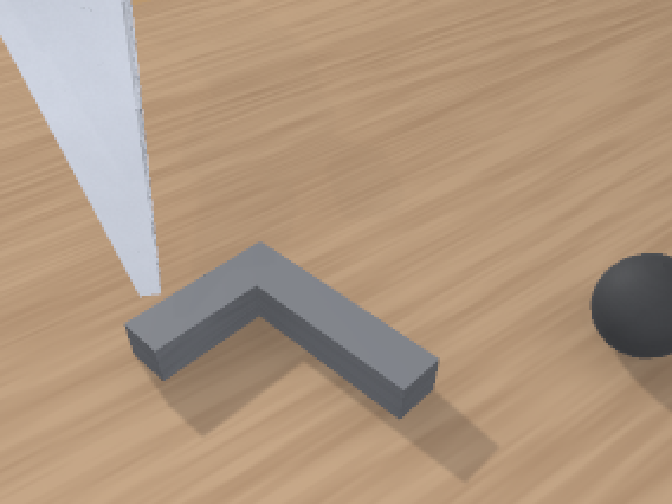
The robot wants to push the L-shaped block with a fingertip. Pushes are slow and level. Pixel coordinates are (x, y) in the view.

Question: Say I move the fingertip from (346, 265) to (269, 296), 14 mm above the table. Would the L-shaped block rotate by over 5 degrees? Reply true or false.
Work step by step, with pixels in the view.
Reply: In the view, it goes mostly left.
The center of mass is at (280, 321). Projected to the push's height, it's at (279, 313).
The push's line passes above the center of mass.
Pushing left, above the center of mass, turns it counterclockwise.
Answer: true
